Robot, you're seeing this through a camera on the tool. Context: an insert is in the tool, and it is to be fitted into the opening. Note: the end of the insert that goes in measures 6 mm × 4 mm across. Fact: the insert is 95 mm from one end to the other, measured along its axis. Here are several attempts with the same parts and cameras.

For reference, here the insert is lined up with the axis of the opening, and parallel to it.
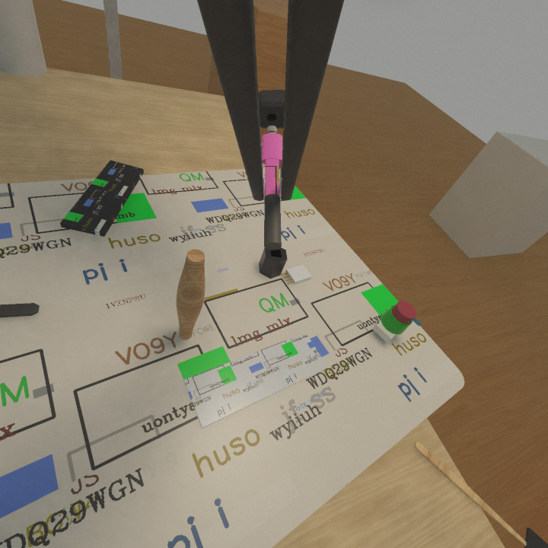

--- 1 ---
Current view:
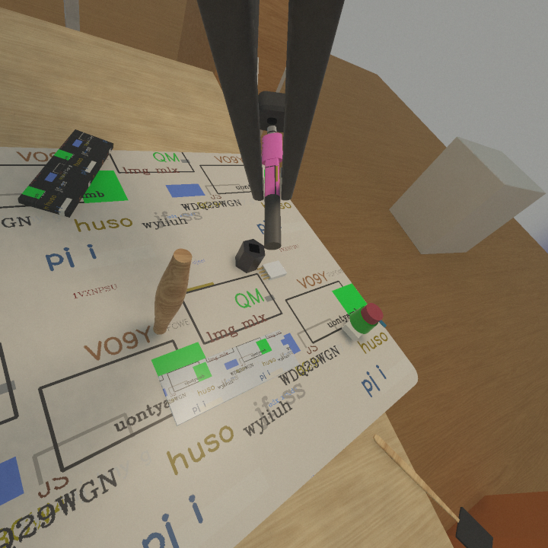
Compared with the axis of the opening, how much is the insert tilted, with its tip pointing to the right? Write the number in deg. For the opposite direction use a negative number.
0
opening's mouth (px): (272, 121)
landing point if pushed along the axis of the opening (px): (271, 123)
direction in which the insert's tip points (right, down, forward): [-0.01, -0.86, 0.51]

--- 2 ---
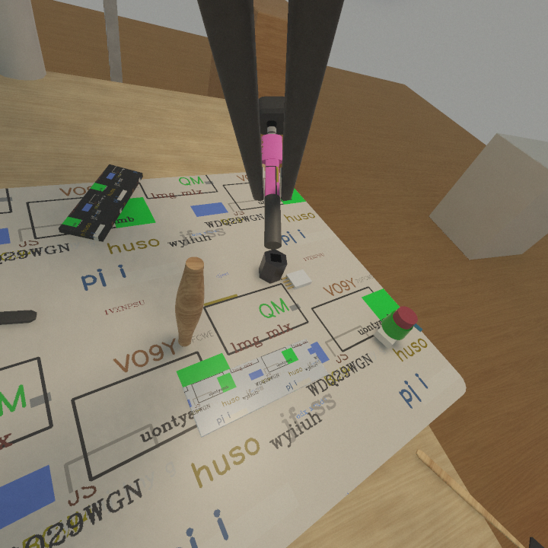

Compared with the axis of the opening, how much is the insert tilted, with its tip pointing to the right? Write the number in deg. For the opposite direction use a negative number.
0

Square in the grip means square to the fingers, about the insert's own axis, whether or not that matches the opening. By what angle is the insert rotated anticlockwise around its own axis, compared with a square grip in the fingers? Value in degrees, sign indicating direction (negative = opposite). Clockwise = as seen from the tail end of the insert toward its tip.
0
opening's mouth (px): (271, 124)
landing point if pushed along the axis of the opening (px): (271, 123)
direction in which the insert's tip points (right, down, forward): [-0.01, -0.85, 0.52]

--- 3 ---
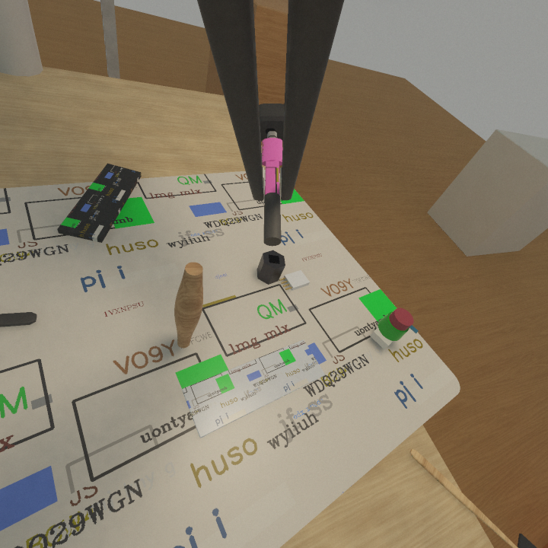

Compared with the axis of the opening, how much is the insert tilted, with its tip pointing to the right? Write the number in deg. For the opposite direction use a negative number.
0
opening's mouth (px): (270, 131)
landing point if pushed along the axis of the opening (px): (272, 131)
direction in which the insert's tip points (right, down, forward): [0.00, -0.82, 0.57]

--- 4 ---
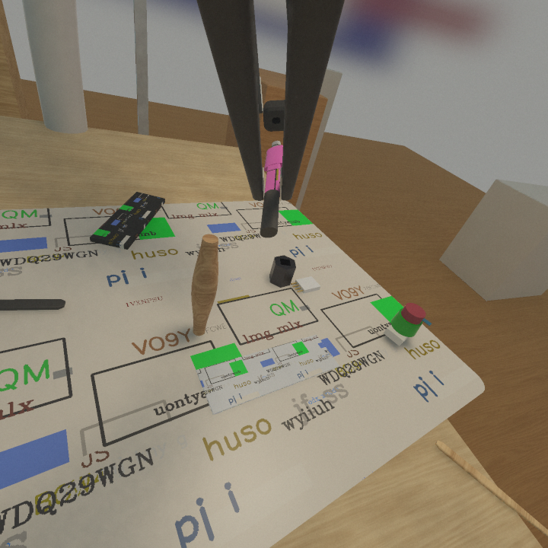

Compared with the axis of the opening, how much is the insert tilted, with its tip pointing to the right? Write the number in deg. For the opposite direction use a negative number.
+2
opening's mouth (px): (276, 120)
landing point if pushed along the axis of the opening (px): (276, 115)
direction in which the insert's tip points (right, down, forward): [0.04, -0.74, 0.67]

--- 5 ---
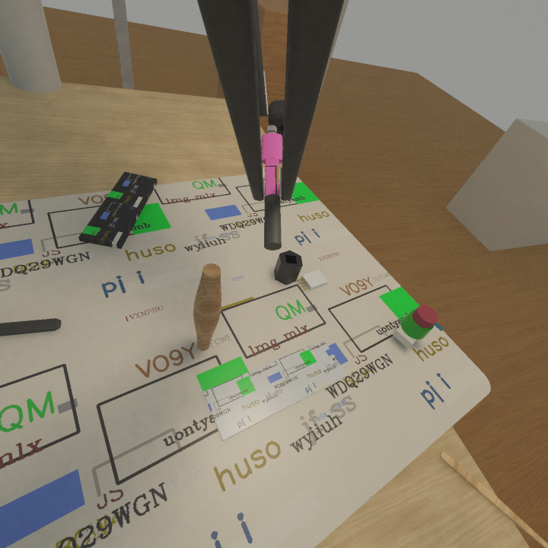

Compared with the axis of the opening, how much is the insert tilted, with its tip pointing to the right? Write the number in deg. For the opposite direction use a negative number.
0

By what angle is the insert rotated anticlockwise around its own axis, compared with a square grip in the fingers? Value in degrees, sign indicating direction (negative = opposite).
0
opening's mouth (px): (284, 128)
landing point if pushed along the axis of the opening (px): (271, 125)
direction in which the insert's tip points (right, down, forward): [-0.01, -0.86, 0.51]

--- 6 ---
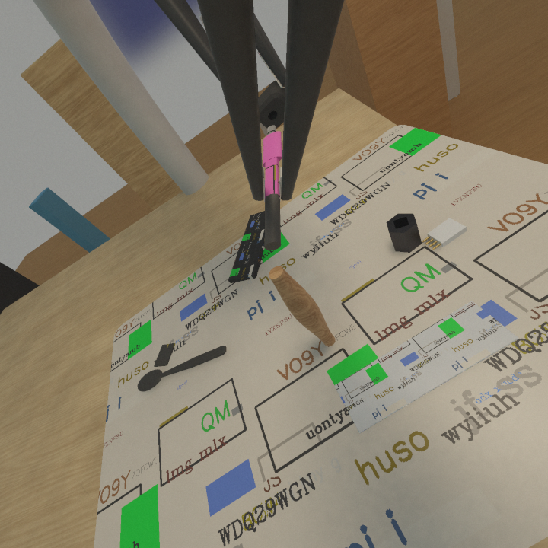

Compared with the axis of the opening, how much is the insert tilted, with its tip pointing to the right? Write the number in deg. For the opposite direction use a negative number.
-2

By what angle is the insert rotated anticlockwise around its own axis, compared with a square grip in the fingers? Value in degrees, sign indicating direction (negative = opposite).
+29
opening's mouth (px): (272, 115)
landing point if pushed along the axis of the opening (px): (272, 120)
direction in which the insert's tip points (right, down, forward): [-0.01, -0.86, 0.51]
